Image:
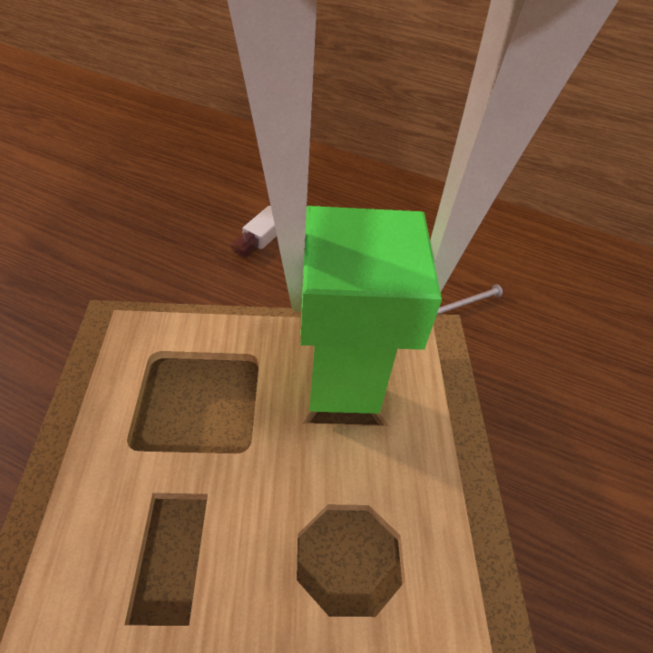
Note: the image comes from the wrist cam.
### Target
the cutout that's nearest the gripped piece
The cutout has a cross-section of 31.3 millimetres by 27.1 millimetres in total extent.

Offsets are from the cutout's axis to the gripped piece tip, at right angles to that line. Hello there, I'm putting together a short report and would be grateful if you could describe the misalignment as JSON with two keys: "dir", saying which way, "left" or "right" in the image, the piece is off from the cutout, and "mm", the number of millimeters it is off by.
{"dir": "left", "mm": 1.0}

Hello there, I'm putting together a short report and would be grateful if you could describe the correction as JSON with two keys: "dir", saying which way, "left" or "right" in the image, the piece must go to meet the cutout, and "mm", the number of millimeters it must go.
{"dir": "right", "mm": 1.0}

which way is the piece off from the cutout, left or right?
left
